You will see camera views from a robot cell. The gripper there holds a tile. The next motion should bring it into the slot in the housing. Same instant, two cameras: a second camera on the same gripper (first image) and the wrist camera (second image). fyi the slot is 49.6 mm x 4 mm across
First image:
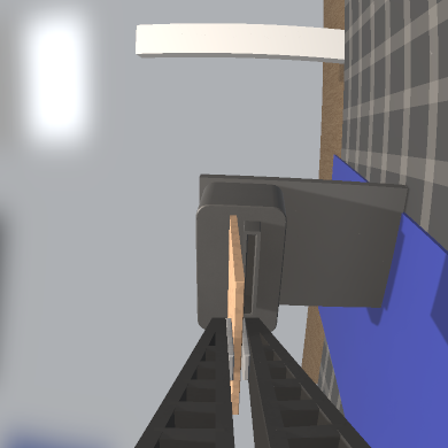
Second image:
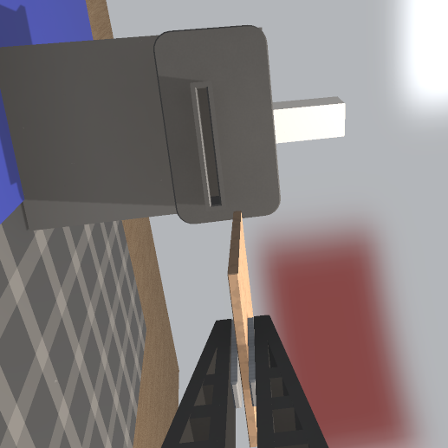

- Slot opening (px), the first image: (249, 277)
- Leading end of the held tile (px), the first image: (231, 275)
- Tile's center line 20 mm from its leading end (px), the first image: (233, 304)
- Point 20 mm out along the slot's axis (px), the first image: (248, 298)
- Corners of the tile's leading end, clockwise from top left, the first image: (229, 215), (236, 215), (233, 328), (227, 328)
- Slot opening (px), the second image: (208, 148)
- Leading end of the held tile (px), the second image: (245, 280)
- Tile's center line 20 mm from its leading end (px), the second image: (245, 310)
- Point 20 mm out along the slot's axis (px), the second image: (209, 153)
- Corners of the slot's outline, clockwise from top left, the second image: (196, 88), (206, 87), (220, 204), (211, 205)
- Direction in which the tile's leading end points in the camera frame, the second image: [-0.06, -0.30, 0.95]
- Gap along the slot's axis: 60.1 mm
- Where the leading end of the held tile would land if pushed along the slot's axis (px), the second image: (235, 230)
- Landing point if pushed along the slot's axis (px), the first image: (238, 211)
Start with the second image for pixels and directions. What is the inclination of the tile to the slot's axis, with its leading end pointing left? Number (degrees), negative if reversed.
-4.8
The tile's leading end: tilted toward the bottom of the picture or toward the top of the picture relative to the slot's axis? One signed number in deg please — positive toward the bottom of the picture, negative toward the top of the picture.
-3.8
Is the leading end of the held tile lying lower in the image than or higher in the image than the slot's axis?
Lower
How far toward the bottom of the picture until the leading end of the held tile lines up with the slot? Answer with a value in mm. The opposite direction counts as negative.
-36.8
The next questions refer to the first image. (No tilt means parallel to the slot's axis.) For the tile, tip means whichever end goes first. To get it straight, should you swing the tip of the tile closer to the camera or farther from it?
closer
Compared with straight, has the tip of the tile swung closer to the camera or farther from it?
farther
